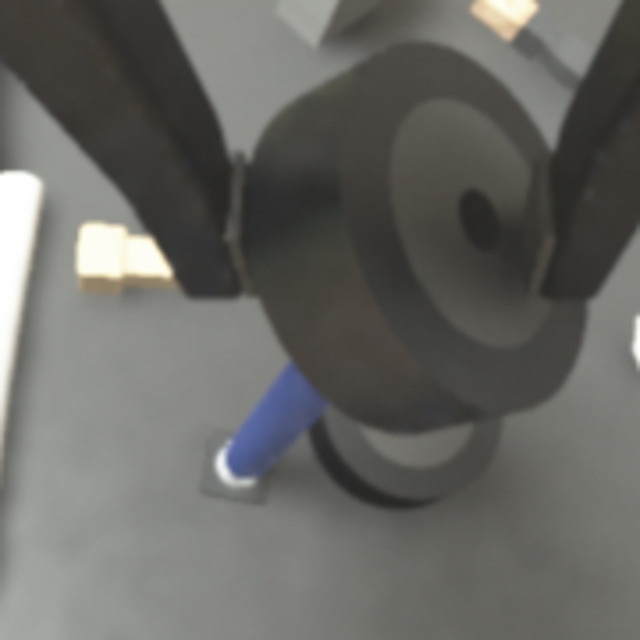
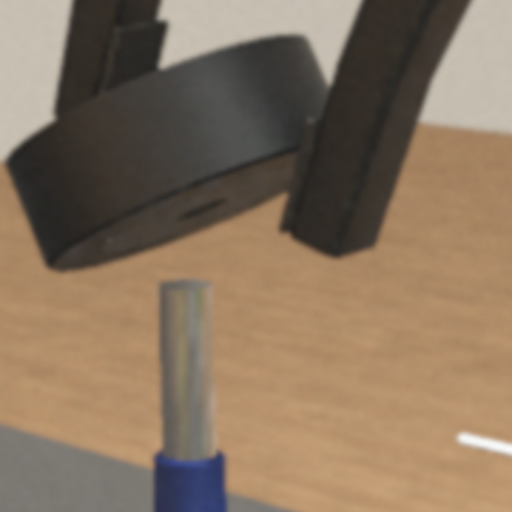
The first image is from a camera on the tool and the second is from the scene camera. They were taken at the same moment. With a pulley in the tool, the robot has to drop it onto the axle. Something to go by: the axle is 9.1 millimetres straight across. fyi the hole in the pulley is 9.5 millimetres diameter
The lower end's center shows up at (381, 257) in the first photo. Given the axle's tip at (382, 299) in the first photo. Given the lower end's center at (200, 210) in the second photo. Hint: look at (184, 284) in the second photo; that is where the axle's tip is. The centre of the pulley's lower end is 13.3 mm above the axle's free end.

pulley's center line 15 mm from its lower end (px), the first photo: (456, 229)
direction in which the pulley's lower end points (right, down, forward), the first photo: [-0.72, 0.21, 0.66]
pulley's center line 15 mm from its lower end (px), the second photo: (166, 127)
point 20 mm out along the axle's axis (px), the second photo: (181, 167)
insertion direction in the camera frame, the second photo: [0.04, 0.99, 0.14]
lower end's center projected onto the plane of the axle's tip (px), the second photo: (202, 288)
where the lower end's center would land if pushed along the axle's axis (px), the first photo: (356, 290)

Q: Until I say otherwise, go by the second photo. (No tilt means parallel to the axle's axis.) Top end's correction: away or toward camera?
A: toward

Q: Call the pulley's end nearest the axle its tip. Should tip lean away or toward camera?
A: away

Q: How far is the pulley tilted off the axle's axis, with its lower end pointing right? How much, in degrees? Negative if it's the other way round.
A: 21

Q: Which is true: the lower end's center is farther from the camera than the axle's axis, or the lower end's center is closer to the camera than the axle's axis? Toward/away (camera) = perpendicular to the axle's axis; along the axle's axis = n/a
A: closer

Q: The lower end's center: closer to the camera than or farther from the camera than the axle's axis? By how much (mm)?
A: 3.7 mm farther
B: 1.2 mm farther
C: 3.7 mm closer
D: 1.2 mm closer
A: C

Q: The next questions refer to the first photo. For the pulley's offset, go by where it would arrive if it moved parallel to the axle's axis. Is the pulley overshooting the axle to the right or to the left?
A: left
